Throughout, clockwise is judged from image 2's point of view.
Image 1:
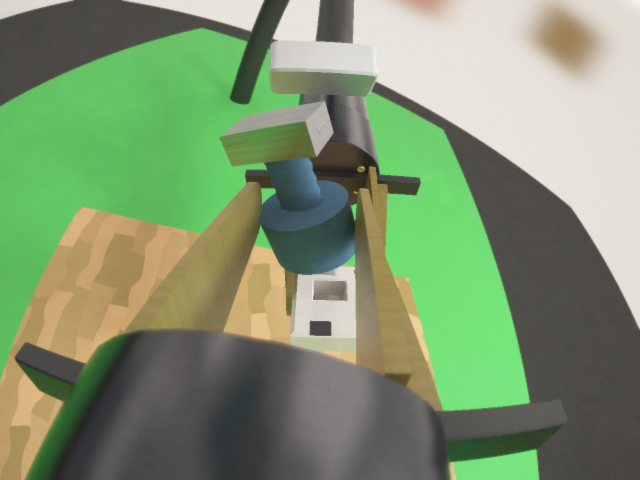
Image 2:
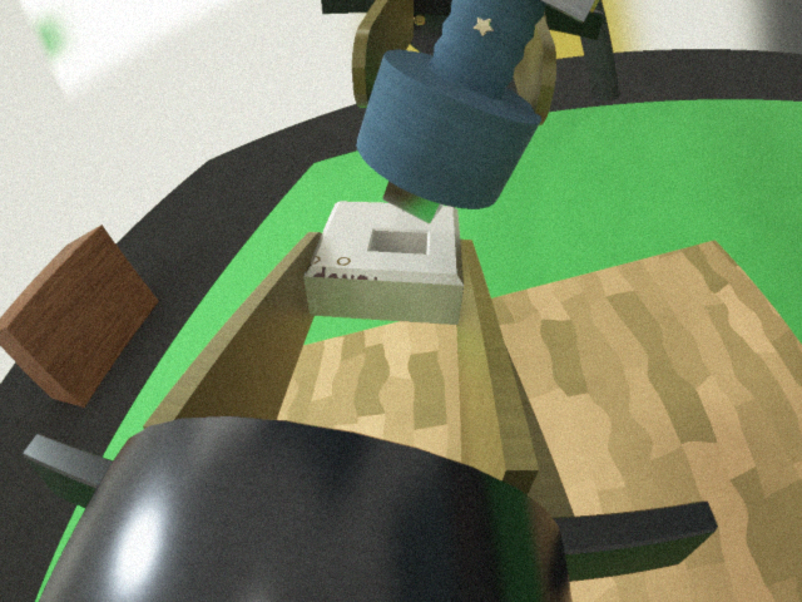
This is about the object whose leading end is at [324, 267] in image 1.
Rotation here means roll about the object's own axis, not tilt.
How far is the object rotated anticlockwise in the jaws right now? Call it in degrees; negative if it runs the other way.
-15
